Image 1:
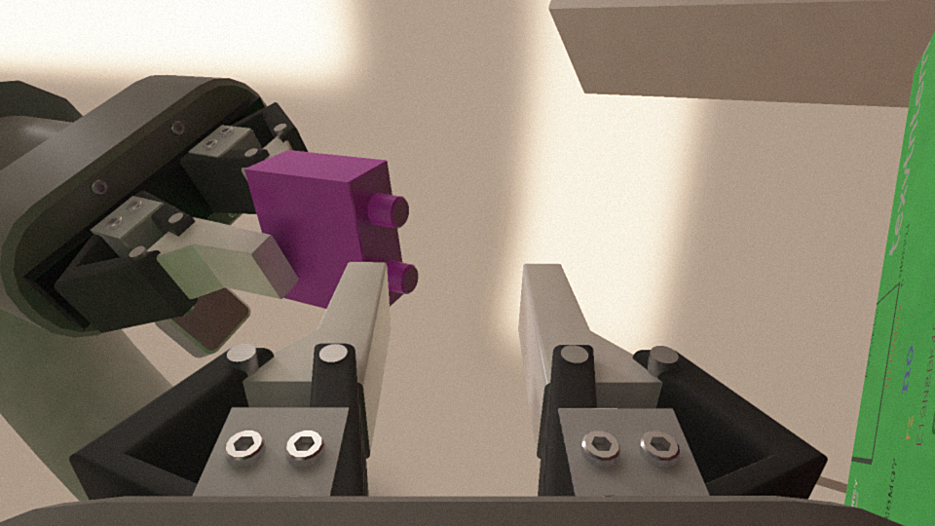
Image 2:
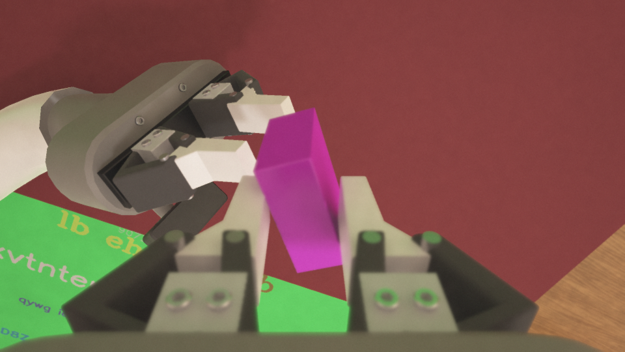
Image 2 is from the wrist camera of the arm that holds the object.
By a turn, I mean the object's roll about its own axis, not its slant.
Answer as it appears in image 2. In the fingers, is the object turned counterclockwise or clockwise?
Counterclockwise

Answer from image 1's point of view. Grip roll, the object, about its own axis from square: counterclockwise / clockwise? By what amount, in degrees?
17.4° clockwise

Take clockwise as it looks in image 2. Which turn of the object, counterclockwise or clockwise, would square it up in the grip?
Clockwise
